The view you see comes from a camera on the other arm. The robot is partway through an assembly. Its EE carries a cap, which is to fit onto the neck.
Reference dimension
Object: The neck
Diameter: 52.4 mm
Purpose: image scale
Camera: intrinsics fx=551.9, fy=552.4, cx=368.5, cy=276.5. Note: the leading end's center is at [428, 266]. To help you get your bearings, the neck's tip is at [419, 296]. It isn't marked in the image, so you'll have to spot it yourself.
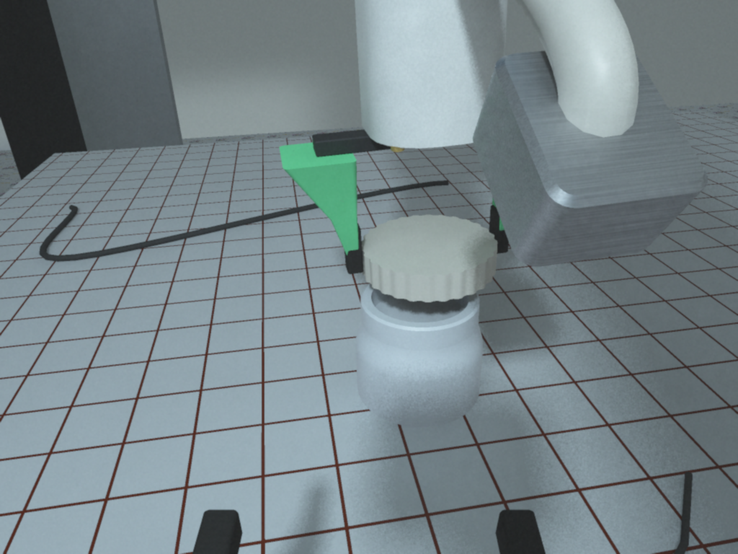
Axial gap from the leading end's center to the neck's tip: 11.3 mm
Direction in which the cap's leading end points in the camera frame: [0.05, 0.87, 0.50]
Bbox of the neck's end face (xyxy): [363, 270, 477, 327]
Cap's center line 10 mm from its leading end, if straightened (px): [428, 245]
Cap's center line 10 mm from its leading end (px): [428, 246]
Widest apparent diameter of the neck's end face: 114 px
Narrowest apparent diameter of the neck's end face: 57 px
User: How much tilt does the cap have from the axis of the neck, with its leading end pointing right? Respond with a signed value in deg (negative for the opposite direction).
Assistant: +1.4
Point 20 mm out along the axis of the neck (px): [420, 255]
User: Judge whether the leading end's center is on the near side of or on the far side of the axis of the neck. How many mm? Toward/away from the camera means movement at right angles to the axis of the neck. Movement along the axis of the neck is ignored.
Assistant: 6.6 mm to the far side
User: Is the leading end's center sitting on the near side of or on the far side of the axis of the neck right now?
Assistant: Far side
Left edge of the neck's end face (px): [363, 294]
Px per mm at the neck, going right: 2.3
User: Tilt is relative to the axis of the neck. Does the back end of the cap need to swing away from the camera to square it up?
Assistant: Yes
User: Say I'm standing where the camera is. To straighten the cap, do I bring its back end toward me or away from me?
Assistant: Away
